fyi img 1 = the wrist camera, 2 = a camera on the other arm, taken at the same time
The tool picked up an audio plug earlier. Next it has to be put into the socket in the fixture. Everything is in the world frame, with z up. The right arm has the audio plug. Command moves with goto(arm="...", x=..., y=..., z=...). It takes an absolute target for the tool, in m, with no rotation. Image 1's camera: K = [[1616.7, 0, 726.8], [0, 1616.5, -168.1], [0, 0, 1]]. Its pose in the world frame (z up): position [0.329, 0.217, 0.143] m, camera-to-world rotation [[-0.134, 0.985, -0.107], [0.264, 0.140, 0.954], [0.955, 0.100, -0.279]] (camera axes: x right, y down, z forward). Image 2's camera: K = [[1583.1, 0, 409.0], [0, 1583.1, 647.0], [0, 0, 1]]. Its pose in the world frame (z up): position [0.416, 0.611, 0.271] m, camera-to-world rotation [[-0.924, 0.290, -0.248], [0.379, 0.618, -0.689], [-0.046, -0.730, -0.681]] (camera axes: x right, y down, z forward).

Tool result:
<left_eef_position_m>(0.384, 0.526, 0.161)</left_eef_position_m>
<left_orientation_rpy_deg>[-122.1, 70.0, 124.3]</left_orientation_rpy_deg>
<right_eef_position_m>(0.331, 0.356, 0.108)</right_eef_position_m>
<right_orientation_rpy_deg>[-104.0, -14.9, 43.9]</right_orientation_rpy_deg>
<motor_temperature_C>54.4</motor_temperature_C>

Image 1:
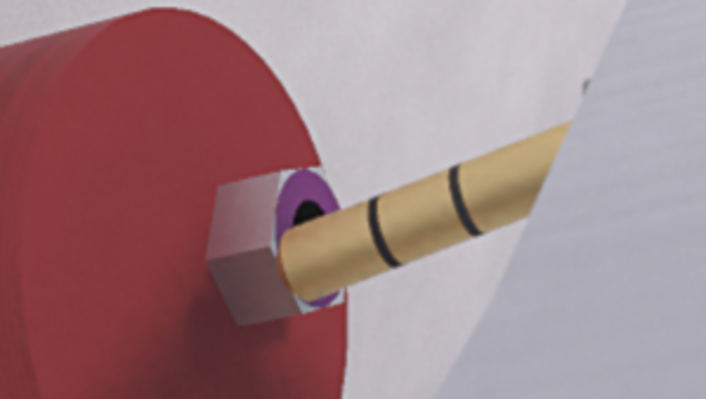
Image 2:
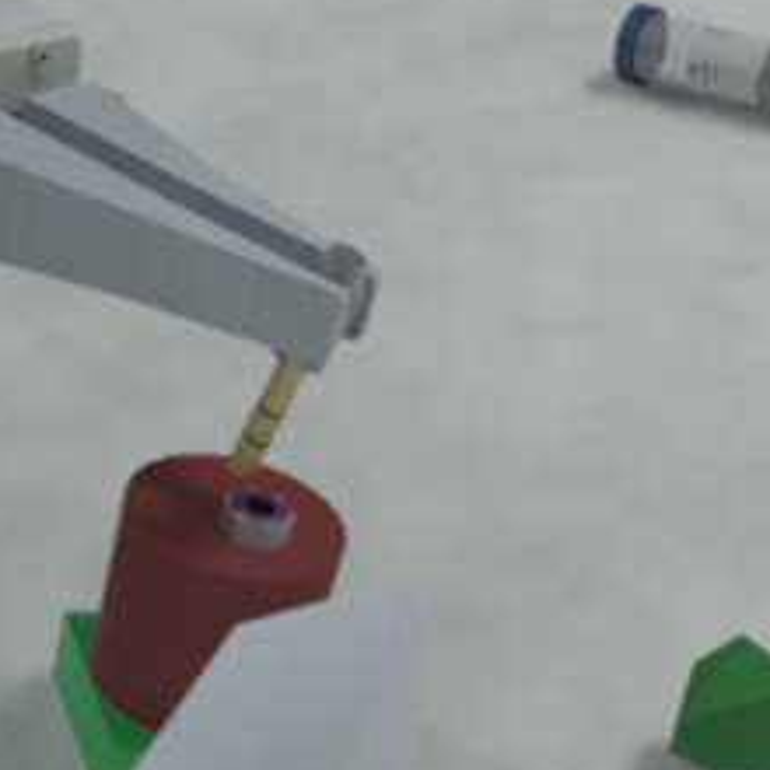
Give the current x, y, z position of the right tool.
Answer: (0.331, 0.356, 0.108)
